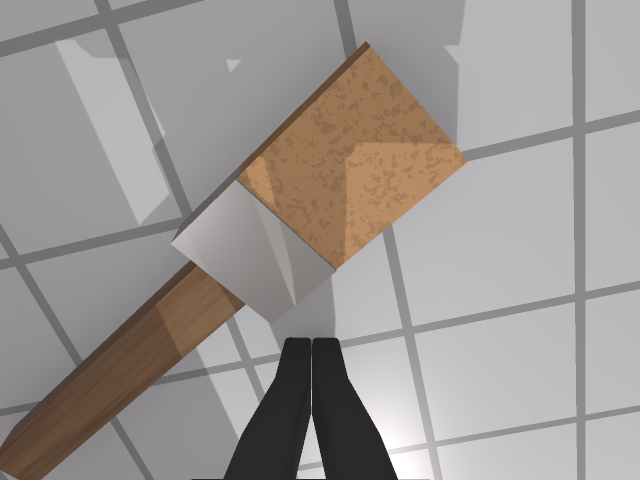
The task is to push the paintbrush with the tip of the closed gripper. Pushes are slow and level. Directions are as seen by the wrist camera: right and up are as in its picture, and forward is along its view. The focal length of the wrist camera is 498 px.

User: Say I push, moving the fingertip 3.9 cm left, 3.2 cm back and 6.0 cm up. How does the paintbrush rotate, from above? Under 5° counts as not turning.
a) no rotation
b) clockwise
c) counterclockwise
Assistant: c
